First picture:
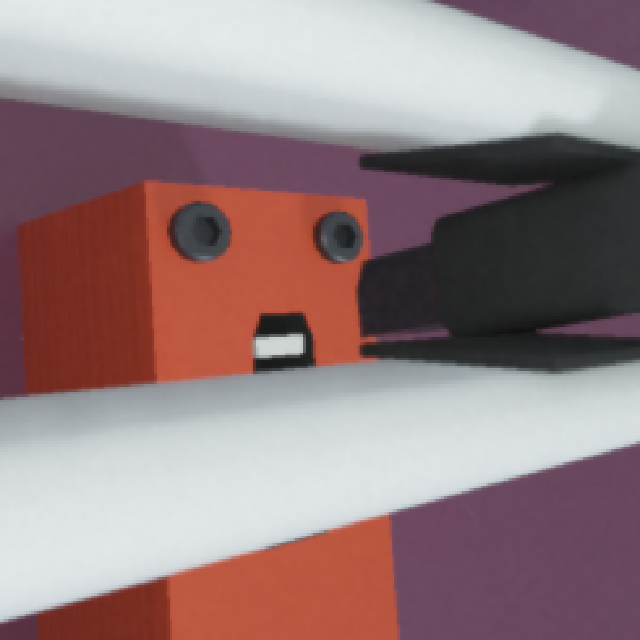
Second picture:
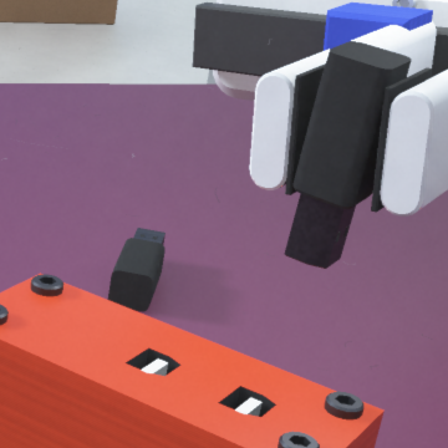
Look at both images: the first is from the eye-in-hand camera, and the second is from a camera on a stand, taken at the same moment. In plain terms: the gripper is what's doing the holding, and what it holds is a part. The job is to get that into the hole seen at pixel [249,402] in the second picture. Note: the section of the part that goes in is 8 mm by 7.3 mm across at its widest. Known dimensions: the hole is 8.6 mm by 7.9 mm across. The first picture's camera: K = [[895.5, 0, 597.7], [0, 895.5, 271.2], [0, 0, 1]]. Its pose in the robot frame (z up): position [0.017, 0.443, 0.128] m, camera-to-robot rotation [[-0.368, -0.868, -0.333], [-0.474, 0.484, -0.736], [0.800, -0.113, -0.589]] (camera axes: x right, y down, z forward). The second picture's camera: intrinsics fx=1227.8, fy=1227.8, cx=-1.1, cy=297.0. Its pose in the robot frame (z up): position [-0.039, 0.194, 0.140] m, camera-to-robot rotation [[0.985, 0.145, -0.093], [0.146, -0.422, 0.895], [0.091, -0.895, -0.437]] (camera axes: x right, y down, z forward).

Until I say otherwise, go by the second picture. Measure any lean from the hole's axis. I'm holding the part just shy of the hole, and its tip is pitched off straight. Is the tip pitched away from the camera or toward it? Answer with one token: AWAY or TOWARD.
AWAY

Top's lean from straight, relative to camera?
2° toward the camera.

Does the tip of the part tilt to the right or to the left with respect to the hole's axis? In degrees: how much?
3° left

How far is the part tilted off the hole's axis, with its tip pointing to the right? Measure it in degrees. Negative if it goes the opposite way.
-3

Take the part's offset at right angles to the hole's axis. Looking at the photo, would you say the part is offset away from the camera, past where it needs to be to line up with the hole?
Yes
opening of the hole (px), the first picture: [284, 345]
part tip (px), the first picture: [388, 298]
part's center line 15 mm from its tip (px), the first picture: [502, 272]
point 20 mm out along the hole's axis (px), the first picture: [394, 333]
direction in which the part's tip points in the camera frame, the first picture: [-0.80, 0.17, 0.57]
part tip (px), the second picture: [313, 256]
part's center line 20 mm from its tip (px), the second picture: [344, 147]
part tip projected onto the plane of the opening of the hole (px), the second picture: [282, 395]
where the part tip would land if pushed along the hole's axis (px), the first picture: [230, 321]

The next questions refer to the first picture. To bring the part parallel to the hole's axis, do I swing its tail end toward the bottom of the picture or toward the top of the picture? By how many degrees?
3° down

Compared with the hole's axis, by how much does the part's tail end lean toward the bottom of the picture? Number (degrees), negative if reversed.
-3
